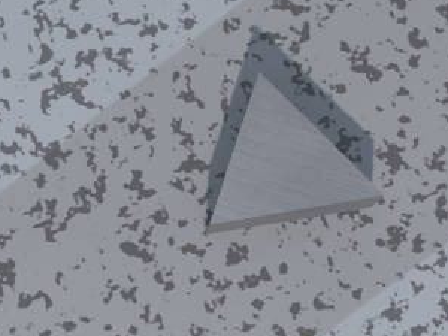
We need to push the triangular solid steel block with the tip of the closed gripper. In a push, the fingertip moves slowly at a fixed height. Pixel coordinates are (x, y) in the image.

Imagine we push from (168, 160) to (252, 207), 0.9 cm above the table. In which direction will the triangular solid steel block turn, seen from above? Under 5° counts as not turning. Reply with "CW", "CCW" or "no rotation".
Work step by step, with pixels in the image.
In the image, it goes mostly right.
The center of mass is at (280, 170).
The push's line passes below the center of mass.
Pushing right, below the center of mass, turns it counterclockwise.
Answer: CCW
